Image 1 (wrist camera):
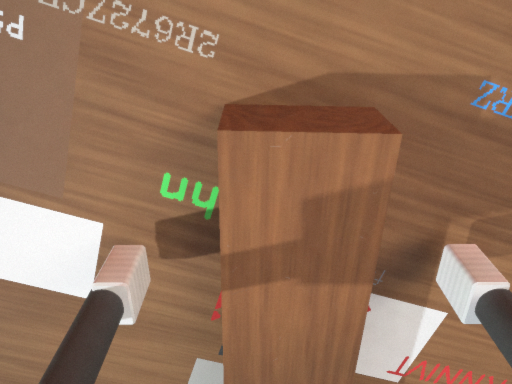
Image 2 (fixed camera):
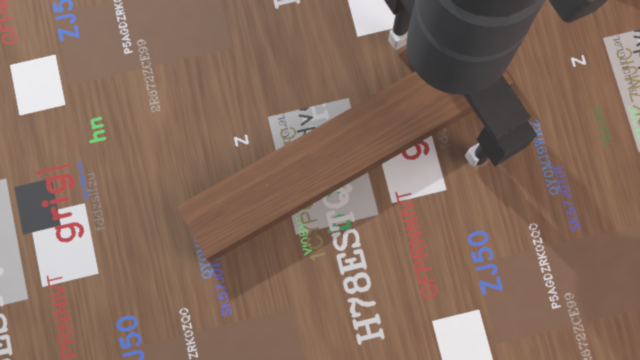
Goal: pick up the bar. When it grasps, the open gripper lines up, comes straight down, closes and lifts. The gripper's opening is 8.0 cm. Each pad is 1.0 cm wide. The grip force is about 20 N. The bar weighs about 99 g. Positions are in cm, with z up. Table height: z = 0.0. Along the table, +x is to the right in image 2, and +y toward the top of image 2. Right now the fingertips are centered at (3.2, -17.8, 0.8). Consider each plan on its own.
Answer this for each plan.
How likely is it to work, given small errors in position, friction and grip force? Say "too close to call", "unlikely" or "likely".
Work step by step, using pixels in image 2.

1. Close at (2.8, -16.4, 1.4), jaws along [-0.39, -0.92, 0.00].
Open fingertips: (409, 130) and (456, 16)
Their height above the table: 1.4 cm
Way in: a finger hits the bar at (397, 136).
Answer: unlikely

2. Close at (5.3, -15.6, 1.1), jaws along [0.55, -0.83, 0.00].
Open fingertips: (434, 12) and (508, 113)
Their height above the table: 1.1 cm
Way in: clear.
The fingers overlap it by 1.0 cm from their tips.
Width at the pads: 3.6 cm
Once gripped, the pads press on it head-on.
Weight: about 99 g
Center of mass: (346, 147), 9.6 cm horizontally from the middle of where it's gripped
The pads can hold that.
Answer: likely

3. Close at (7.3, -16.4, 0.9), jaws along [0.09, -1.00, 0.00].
Open fingertips: (495, 15) and (511, 136)
Their height above the table: 0.9 cm
Way in: clear.
The fingers overlap it by 1.2 cm from their tips.
They only catch its edge, so the first finger pushes it aside.
Answer: unlikely

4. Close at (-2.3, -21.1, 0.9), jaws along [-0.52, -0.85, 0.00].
Open fingertips: (316, 200) and (383, 93)
Their height above the table: 0.9 cm
Way in: a finger hits the bar at (314, 197).
Answer: unlikely

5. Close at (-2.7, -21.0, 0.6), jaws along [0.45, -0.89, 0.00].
Open fingertips: (315, 91) and (373, 203)
Their height above the table: 0.6 cm
Way in: clear.
The fingers overlap it by 1.5 cm from their tips.
Width at the pads: 3.6 cm
Once gripped, the pads press on it head-on.
Weight: about 99 g
Center of mass: (346, 147), 0.1 cm horizontally from the middle of where it's gripped
The pads can hold that.
Answer: likely

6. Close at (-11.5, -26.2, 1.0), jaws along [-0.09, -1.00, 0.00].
Open fingertips: (192, 293) and (207, 164)
Their height above the table: 1.0 cm
Way in: clear.
The fingers overlap it by 1.1 cm from their tips.
They meet a corner or a slope.
That's too steep for friction to hold.
Answer: unlikely
